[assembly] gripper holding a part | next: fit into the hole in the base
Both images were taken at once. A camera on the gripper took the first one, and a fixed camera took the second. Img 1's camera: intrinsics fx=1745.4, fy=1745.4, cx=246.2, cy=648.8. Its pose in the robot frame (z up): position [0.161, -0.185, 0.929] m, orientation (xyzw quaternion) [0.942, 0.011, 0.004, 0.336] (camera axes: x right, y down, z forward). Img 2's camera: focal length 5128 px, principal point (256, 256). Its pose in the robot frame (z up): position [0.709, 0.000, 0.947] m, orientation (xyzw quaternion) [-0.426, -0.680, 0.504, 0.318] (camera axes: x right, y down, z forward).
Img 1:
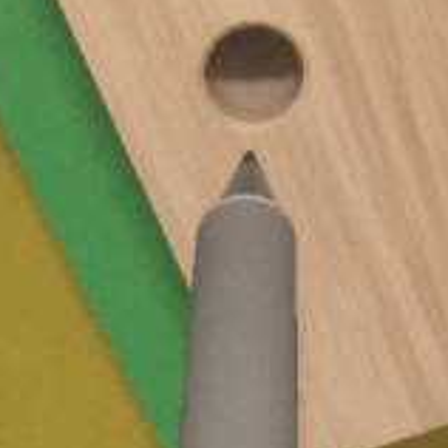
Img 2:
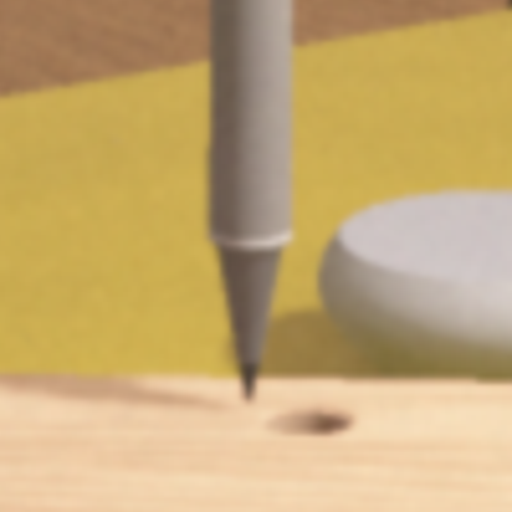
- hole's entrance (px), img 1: (254, 78)
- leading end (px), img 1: (249, 154)
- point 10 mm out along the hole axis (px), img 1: (254, 114)
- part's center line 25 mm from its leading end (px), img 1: (245, 259)
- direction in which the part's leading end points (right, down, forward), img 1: [0.02, -0.64, 0.77]
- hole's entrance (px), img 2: (306, 420)
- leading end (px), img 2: (248, 400)
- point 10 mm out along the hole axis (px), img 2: (306, 343)
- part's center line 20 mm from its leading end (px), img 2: (249, 245)
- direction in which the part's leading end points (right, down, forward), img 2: [-0.01, 0.96, 0.27]
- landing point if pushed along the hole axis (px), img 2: (248, 410)
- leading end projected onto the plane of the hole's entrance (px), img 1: (249, 149)
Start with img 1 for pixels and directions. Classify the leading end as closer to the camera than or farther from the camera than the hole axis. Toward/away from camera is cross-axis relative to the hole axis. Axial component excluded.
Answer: farther
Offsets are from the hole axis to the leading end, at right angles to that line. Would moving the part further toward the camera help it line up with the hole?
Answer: Yes
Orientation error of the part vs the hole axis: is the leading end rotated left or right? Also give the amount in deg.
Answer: 1° right
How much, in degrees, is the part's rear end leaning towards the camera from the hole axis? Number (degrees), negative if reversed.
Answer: 0
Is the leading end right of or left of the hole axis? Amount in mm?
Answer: 1 mm left
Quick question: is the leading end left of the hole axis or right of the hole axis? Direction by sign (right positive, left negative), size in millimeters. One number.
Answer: -1
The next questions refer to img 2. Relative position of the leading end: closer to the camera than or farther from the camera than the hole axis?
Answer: farther
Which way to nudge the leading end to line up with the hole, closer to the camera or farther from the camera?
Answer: closer
